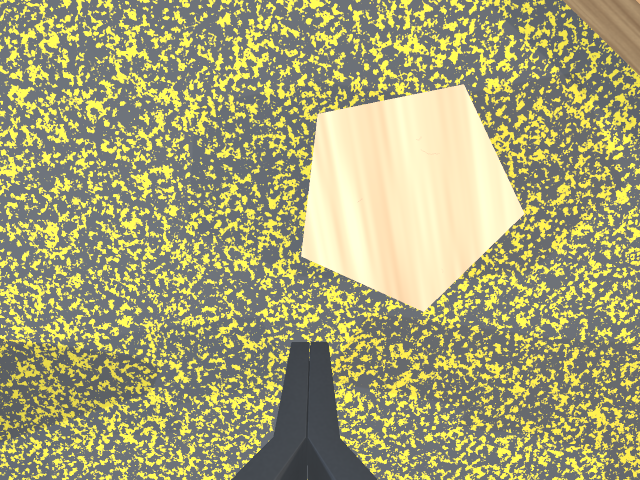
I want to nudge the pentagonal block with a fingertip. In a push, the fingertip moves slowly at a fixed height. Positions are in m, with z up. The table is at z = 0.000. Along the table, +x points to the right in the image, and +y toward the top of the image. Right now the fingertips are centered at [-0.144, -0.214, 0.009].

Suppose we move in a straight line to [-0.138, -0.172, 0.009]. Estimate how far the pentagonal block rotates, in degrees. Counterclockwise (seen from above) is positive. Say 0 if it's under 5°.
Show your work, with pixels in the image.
The push goes from [309, 368] to [331, 205].
In the image, it goes mostly up.
The center of mass is at [397, 195].
The push's line passes left of the center of mass.
Pushing up, left of the center of mass, turns it clockwise.
Answer: -33
